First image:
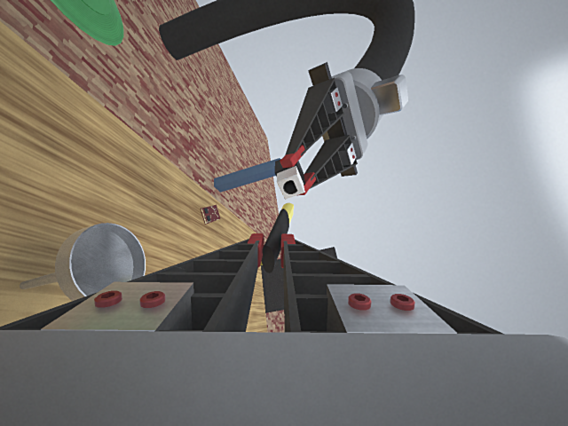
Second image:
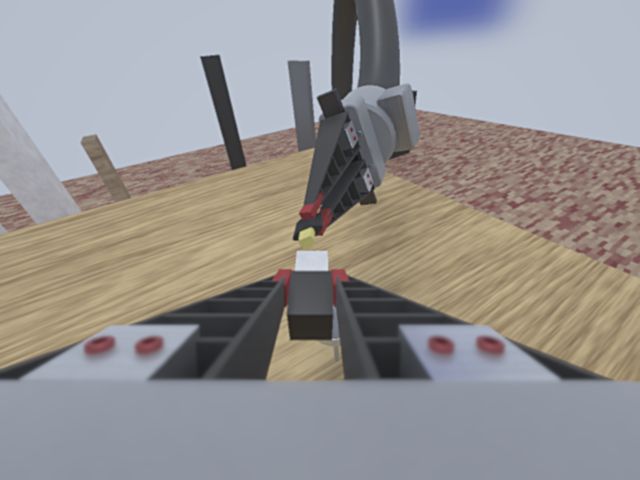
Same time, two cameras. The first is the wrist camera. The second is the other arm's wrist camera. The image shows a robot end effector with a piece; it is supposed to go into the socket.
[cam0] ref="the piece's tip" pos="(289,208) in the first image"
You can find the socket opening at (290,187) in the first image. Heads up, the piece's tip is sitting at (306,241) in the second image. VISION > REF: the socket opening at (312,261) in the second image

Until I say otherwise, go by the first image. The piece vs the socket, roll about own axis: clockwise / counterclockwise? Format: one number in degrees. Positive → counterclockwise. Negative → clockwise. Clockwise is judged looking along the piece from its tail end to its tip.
-24

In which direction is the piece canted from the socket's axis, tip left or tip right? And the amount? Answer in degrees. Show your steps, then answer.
Tip at (289,208)
30 mm back along its center line: (276,239)
If it were straight, that would be at (291,235)
The difference has a component of 14.8 px left
At about 1.76 px/mm, that's 14.8 / 1.76 = 8.4 mm
Its tail end leans asin(8.4 / 30) = 16° that way, so its tip points right
=> Right, 16 deg

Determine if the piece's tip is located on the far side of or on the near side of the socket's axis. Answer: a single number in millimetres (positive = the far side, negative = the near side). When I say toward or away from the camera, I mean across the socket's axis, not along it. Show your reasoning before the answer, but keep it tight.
The first image: tip at (289,208), socket at (290,187)
The second image: tip at (306,241), socket at (312,261)
Let g be the gap along the axis, d the offset away from the first image's camera, and s the offset to the right in the first image
s ≈ -1.8 mm
In the first image it looks 13.9 mm out along the axis: 0.44 g + 0.9 d + 0.01 s = 13.9
In the second image it looks 12.0 mm out along the axis: 0.69 g - 0.26 d + 0.68 s = 12.0
Solving: g = 21.1 mm, d = 5.1 mm
=> 5.1

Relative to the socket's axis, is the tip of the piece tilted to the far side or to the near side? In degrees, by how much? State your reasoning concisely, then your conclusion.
Tip at (289,208)
30 mm back along its center line: (276,239)
If it were straight, that would be at (291,235)
The difference has a component of 4.0 px to the far side
At about 1.4 px/mm, that's 4.0 / 1.4 = 2.9 mm
Its tail end leans asin(2.9 / 30) = 6° that way, so its tip points to the near side
=> Near side, 6 deg
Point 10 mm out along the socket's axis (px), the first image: (291,193)
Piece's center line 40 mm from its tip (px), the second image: (308,221)
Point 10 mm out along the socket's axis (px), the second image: (312,249)
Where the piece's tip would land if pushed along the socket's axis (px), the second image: (304,266)
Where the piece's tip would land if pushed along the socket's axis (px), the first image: (288,193)
